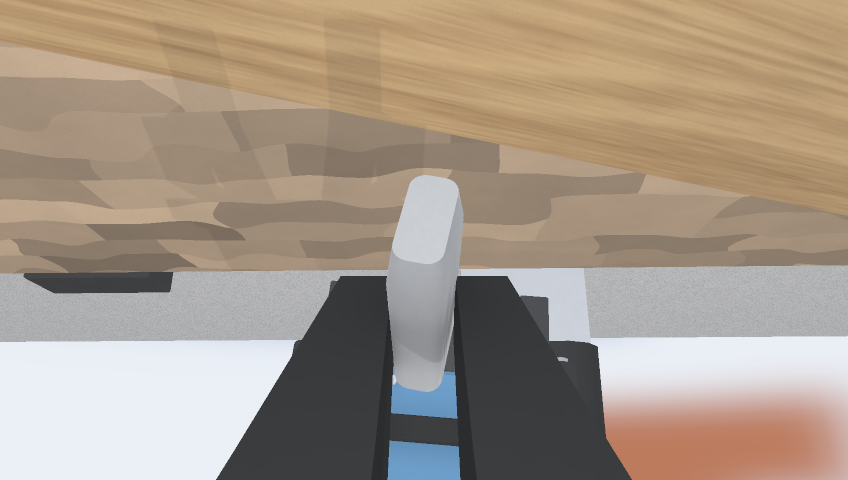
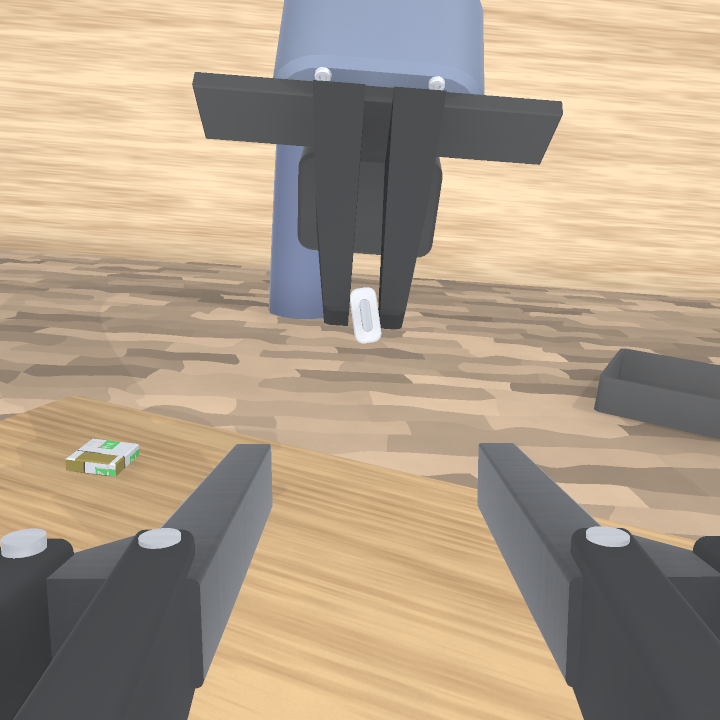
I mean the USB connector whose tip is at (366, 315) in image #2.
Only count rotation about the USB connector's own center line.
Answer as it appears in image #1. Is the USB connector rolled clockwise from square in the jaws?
Yes
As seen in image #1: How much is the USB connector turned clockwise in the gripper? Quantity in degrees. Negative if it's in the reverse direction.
+12
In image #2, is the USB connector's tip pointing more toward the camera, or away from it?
Toward
